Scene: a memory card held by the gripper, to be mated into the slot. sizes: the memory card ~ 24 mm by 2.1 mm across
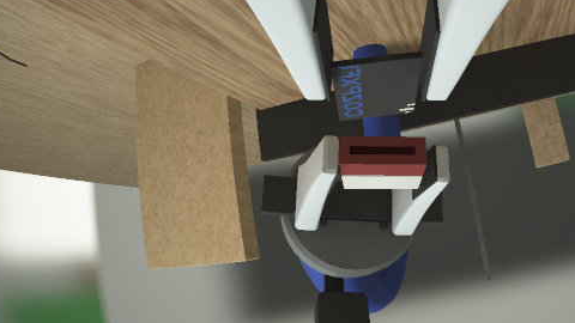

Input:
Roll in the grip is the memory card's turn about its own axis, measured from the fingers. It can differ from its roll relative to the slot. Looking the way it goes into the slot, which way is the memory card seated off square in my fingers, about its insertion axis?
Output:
Counterclockwise
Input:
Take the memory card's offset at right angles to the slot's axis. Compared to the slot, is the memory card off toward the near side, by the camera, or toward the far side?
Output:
Toward the far side, 1.4 mm.
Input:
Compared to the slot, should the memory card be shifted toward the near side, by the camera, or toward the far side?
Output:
Toward the near side, 1.4 mm.
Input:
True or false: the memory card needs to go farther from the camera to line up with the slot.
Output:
False
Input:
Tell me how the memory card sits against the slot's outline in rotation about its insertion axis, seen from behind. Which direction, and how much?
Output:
Counterclockwise, 8 degrees
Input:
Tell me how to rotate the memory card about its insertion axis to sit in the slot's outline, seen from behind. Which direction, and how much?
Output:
Clockwise, 8 degrees
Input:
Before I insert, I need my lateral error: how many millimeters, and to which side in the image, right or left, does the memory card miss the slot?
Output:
2.9 mm, left
